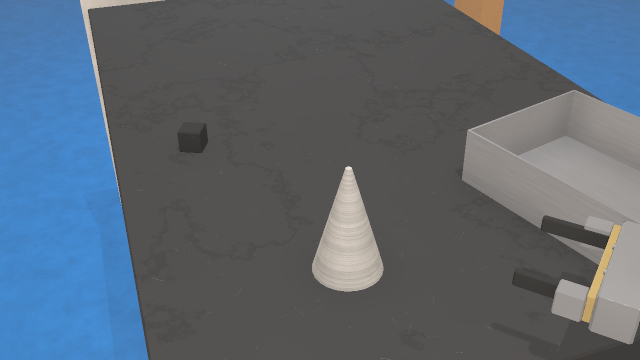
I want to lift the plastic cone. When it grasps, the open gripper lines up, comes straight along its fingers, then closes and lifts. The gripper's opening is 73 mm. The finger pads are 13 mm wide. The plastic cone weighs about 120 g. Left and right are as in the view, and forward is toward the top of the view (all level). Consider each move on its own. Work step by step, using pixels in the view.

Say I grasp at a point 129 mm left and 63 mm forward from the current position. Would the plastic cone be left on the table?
Open fingertips: (341, 226) and (380, 185)
Their height above the table: 64 mm
Way in: clear.
The fingers overlap it by 10 mm from their tips.
They meet a corner or a slope.
That's too steep for friction to hold.
Answer: Yes

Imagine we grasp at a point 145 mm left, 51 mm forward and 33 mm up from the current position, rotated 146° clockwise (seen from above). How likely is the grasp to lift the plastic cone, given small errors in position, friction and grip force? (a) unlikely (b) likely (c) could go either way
Open fingertips: (340, 158) and (347, 205)
Their height above the table: 97 mm
Way in: clear.
The fingers overlap it by 3 mm from their tips.
They only catch its edge, so the first finger pushes it aside.
Answer: a

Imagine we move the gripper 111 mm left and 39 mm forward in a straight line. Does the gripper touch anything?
Path of the gripper's tip: (528, 248) to (384, 220)
Height above the table: 64 mm to 64 mm
Nothing is in the way.
Answer: No.

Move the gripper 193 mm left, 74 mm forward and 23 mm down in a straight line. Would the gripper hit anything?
Path of the gripper's tip: (528, 248) to (290, 220)
Height above the table: 64 mm to 41 mm
After 185 mm, the body of the gripper hits the plastic cone at (369, 247).
Answer: Yes
